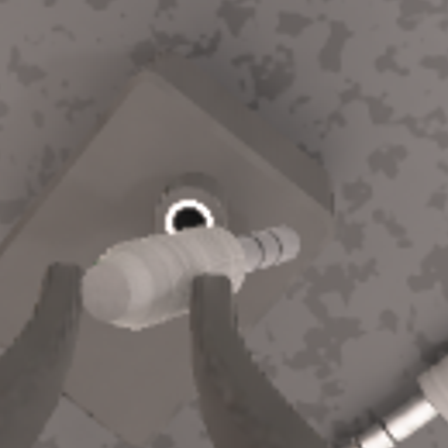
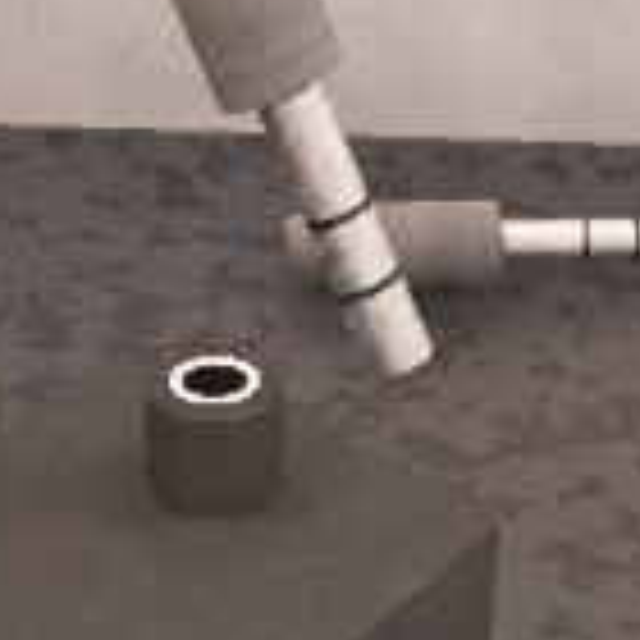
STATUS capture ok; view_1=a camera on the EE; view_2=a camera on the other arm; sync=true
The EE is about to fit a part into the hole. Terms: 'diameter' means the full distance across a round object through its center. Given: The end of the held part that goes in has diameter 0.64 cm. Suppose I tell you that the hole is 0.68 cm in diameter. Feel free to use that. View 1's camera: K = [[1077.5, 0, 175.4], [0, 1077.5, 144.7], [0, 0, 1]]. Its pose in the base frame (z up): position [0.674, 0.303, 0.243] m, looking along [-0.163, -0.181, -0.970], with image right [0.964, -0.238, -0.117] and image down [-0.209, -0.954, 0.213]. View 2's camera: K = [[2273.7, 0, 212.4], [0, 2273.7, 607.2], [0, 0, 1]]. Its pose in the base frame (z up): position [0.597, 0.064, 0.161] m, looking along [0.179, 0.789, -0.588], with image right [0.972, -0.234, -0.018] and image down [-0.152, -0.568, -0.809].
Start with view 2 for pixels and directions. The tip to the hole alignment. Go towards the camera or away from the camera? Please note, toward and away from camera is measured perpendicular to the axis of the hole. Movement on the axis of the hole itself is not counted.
away
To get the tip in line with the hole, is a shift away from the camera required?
yes
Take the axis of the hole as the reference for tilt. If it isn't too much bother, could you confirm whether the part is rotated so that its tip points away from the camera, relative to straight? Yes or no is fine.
No
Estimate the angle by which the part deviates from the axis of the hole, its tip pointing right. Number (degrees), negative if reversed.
+23
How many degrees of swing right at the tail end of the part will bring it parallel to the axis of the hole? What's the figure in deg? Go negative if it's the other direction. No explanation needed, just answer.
+23
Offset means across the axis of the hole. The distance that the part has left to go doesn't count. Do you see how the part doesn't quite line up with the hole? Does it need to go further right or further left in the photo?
It needs to go further left.
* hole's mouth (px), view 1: (189, 223)
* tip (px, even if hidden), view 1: (286, 242)
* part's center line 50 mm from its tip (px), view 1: (147, 281)
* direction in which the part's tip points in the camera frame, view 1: [0.49, -0.03, 0.87]
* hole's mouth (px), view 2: (214, 380)
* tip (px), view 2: (404, 368)
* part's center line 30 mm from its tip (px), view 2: (282, 82)
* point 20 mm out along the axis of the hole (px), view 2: (210, 192)
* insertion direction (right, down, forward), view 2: [0.02, 0.81, 0.59]
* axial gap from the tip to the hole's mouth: 2.5 mm
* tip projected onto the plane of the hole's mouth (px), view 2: (404, 391)
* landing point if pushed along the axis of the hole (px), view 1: (286, 238)
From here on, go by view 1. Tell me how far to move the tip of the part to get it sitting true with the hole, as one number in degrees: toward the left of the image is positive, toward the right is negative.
24°
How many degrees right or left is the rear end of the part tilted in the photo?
24° left.
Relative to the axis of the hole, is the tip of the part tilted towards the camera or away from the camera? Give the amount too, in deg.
away, 5°
